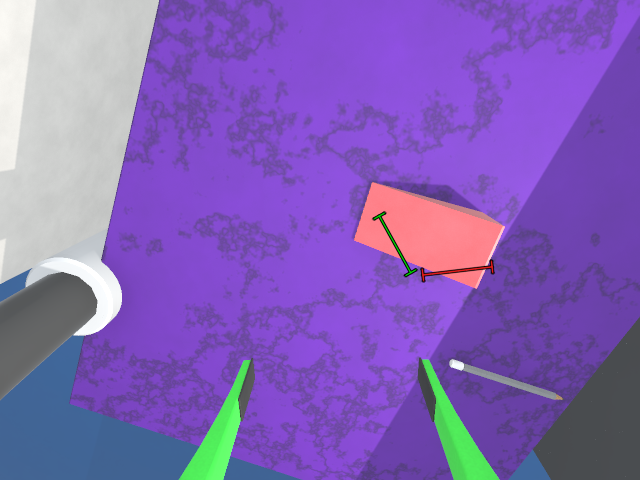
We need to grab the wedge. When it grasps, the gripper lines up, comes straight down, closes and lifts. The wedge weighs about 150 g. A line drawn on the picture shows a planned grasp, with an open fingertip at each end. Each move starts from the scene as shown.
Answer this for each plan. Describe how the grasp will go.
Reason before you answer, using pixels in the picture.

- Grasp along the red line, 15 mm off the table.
Open fingertips: (422, 274) and (492, 266)
Way in: clear.
The fingers overlap it by 33 mm from their tips.
They meet a corner or a slope.
That's too steep for friction to hold.
Answer: It slips out as the fingers close.

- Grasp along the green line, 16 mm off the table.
Open fingertips: (379, 215) and (410, 272)
Way in: clear.
The fingers overlap it by 9 mm from their tips.
They meet a corner or a slope.
That's too steep for friction to hold.
Answer: It slips out of the fingers as they lift.
